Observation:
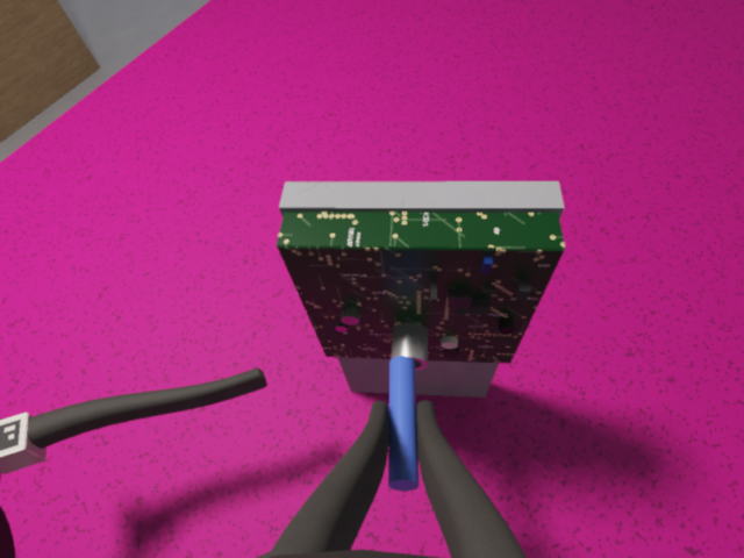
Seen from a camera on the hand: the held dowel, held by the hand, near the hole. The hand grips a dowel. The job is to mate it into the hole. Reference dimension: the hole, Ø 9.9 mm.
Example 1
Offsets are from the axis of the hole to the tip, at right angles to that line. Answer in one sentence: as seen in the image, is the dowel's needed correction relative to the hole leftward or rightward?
Its needed correction is rightward.

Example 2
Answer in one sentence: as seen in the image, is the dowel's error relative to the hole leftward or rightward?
Its error is leftward.

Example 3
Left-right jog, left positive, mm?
-2.6 mm

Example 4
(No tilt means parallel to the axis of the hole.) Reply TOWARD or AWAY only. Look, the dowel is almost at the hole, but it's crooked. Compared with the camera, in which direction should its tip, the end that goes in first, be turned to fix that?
TOWARD

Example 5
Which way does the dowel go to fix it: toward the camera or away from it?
Away from the camera, 3.5 mm.

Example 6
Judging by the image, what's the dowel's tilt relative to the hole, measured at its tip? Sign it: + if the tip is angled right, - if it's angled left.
-3°
